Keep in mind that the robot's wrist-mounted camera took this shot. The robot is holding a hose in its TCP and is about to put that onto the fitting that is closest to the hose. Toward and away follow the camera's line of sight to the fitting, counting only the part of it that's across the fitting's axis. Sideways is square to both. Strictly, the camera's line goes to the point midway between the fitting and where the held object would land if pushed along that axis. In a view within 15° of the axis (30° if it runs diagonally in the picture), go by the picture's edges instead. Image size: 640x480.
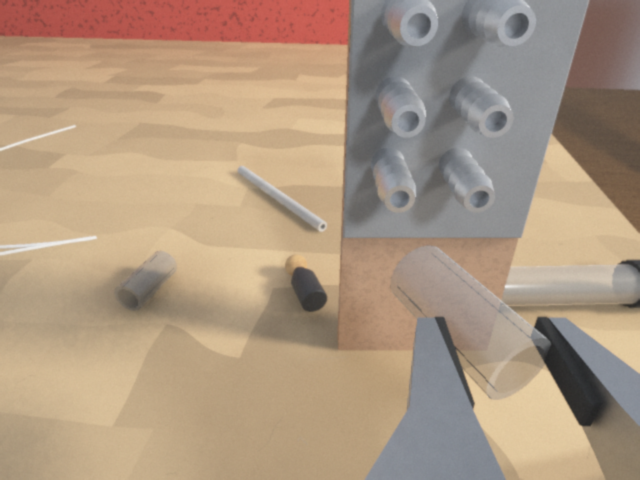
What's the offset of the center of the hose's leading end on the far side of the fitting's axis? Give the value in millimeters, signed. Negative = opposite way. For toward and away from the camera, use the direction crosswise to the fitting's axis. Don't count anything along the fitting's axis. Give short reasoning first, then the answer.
Leading end at [416, 272], fitting at [399, 199]
Gap along the axis ≈ 32.2 mm
Pushed straight on, it lands at [397, 213]
Its miss has a component of 12.5 px farther from the camera
Scale that way ≈ 2.65 px/mm
Offset = 12.5 / 2.65 = 4.7 mm
Final answer: 4.7
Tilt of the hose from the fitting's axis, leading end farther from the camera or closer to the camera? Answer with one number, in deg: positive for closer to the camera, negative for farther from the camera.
11
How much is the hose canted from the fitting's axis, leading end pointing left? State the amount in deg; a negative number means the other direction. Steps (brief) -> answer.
Leading end at [416, 272]
30 mm back along its center line: [498, 350]
If it were straight, that would be at [444, 358]
The difference has a component of 55.7 px right
At about 4.82 px/mm, that's 55.7 / 4.82 = 11.6 mm
Its rear end leans asin(11.6 / 30) = 23° that way, so its leading end points left
Final answer: 23
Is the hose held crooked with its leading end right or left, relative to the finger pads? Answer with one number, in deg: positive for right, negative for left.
-25
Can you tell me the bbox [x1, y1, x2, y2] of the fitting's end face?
[384, 185, 415, 212]
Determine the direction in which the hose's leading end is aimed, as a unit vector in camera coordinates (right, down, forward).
[-0.42, -0.49, 0.76]
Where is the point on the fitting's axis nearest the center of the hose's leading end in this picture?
[419, 256]
